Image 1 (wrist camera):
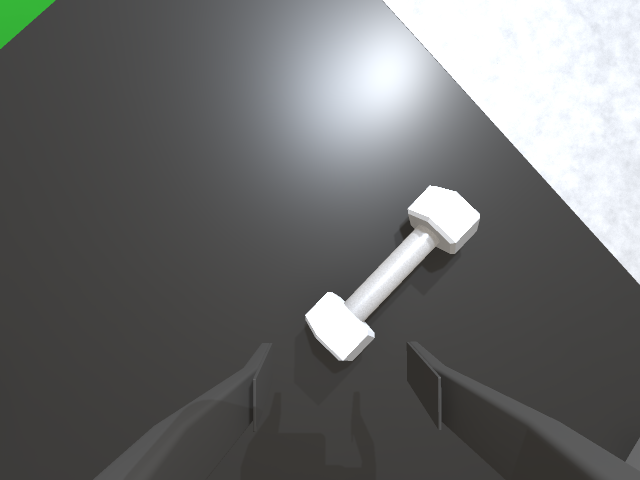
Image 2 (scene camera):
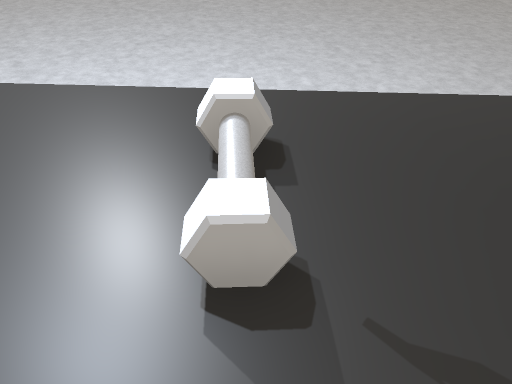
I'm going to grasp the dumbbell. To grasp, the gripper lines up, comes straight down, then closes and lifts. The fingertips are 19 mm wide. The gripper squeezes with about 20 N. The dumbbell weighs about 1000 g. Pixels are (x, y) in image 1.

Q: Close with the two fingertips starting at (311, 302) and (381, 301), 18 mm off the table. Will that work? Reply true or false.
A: false
